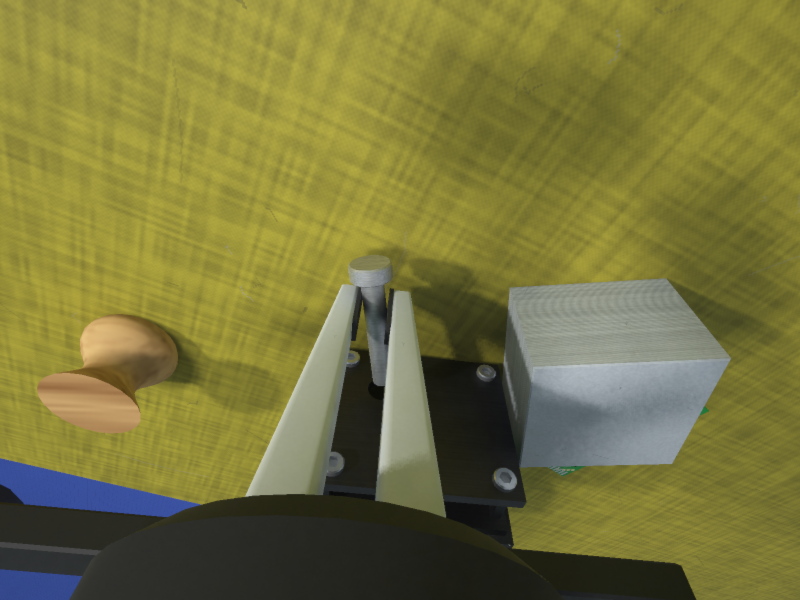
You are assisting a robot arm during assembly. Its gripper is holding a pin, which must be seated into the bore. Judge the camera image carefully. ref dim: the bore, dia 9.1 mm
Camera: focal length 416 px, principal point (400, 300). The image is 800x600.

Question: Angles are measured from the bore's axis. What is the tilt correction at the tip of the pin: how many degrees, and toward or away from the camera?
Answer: 11° away from the camera
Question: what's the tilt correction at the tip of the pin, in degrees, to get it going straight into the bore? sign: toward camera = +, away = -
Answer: -11°
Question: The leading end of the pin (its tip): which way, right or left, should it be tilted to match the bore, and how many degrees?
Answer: Left, 12°
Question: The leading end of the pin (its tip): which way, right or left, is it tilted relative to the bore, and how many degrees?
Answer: Right, 12°
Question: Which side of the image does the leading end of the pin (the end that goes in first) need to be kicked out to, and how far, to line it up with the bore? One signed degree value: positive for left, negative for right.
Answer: 12°
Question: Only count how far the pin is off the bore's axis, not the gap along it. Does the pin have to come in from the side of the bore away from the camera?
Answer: No
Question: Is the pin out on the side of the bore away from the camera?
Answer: No
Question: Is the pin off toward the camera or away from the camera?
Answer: toward the camera
